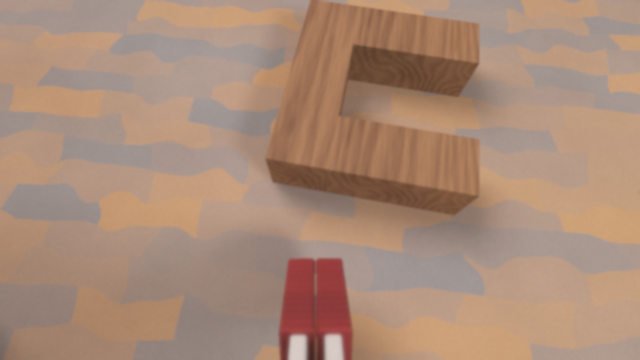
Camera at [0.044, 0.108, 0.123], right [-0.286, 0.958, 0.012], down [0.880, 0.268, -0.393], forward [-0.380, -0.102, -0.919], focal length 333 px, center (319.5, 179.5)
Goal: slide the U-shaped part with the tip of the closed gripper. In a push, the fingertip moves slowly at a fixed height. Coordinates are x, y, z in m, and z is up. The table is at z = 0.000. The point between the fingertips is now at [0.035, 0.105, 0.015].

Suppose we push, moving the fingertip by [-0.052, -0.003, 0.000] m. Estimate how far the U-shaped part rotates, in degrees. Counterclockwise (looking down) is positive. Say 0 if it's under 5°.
0

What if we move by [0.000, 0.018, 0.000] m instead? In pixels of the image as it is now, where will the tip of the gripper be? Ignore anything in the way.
[373, 306]

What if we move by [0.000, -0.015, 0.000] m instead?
[270, 274]
